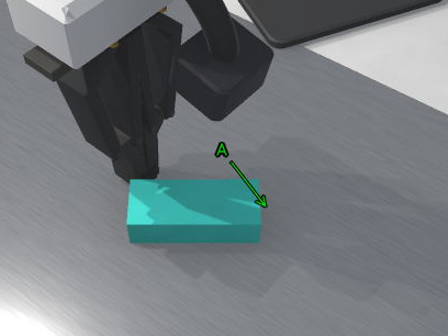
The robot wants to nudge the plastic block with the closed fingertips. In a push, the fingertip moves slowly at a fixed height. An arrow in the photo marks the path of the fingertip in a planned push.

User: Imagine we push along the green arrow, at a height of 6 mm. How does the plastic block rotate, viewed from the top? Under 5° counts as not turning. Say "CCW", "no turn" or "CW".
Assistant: CW
